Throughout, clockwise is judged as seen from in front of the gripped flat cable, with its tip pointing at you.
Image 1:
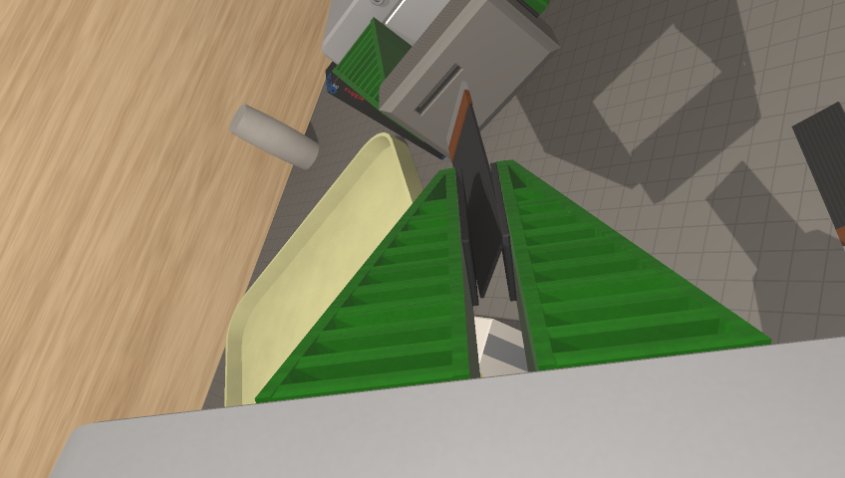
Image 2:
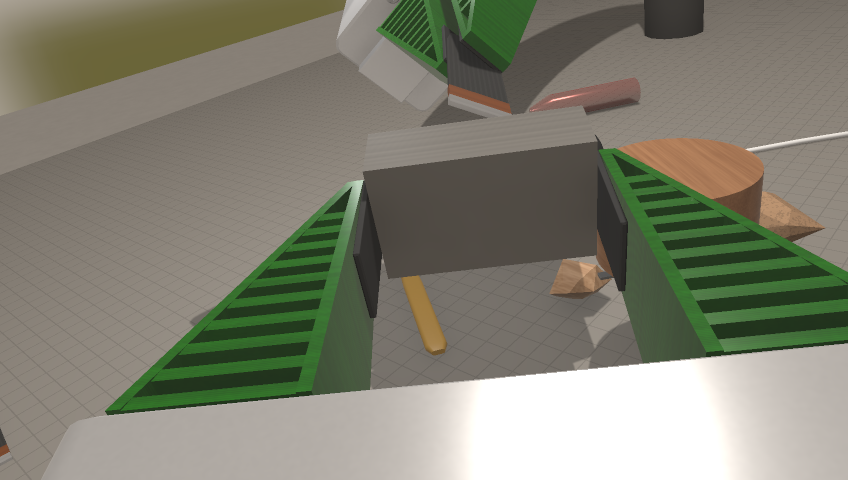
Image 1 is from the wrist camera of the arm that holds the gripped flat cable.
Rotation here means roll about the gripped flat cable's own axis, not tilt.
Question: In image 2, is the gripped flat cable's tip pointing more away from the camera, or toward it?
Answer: Toward
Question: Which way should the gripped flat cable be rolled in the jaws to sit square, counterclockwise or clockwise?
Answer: Clockwise
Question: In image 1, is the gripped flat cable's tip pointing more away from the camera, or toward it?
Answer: Away
